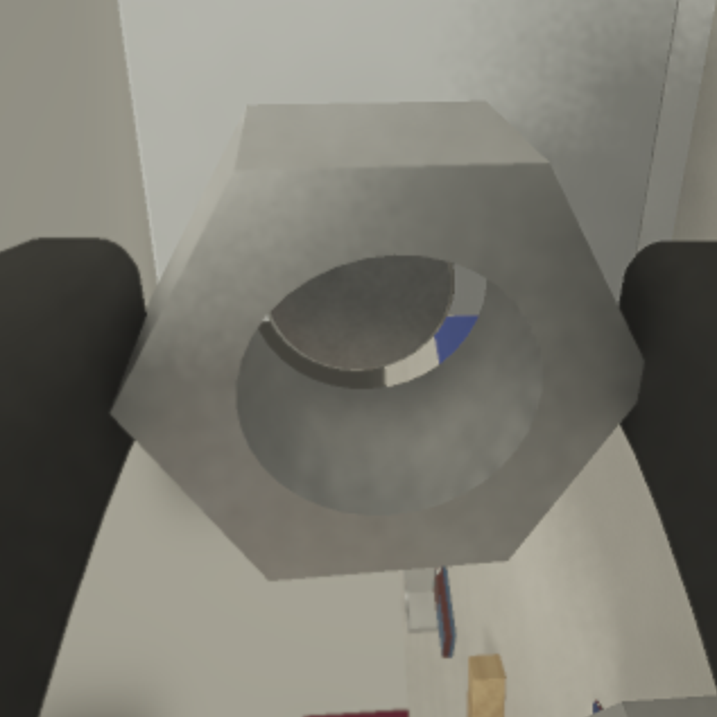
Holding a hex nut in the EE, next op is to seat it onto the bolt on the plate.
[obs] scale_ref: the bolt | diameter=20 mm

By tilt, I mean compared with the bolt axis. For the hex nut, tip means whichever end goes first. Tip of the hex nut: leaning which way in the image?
Left
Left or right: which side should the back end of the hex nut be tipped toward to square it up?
Left
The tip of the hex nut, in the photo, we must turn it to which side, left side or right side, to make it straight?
right
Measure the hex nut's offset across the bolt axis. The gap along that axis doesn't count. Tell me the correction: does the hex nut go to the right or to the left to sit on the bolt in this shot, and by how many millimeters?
To the left, 1.0 millimeters
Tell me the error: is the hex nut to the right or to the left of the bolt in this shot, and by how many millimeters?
To the right, 1.0 millimeters
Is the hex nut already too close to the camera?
Yes
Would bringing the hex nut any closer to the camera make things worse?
Yes
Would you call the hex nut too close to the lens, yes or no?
Yes
